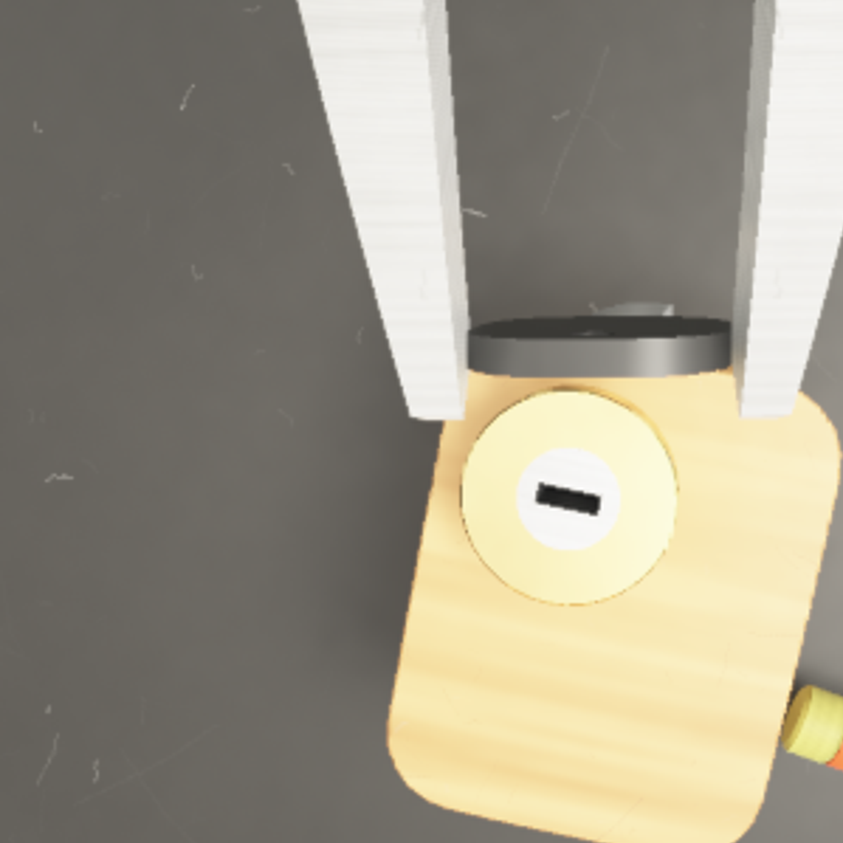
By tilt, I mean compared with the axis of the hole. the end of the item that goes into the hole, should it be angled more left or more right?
left
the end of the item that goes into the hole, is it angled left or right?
right
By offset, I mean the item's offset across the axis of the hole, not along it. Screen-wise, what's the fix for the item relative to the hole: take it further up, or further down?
Take it further down on the screen.
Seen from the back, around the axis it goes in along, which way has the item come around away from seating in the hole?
Counterclockwise
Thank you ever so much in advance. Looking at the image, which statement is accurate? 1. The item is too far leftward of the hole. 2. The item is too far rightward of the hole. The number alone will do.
2
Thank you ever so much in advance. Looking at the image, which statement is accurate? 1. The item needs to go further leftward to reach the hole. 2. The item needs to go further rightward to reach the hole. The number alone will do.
1
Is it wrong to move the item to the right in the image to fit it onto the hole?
Yes
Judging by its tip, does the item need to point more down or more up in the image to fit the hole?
down
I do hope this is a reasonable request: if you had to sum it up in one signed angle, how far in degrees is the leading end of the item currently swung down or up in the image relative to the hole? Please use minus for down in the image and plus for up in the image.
+5°
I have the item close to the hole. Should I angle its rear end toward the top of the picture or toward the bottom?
Top
